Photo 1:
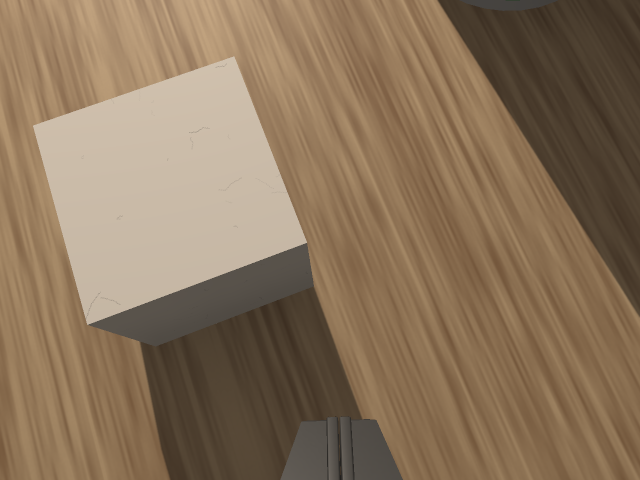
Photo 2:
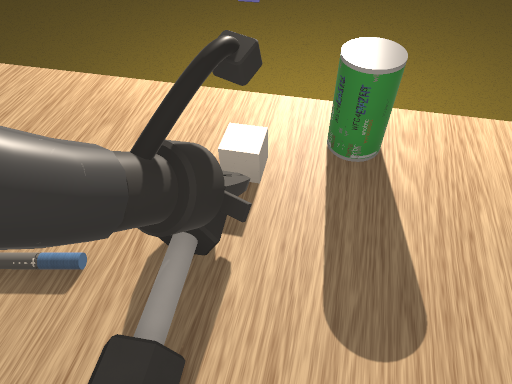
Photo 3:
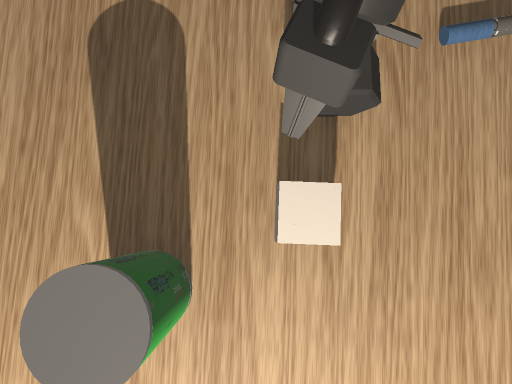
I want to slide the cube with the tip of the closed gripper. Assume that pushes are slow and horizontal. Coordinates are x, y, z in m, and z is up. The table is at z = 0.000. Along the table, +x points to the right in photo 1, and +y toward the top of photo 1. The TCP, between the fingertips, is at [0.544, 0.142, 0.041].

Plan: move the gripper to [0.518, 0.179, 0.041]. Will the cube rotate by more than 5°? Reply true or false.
false

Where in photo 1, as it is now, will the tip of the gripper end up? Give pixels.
[215, 249]

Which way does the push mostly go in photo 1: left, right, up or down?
up

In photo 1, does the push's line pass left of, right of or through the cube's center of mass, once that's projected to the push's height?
Through it
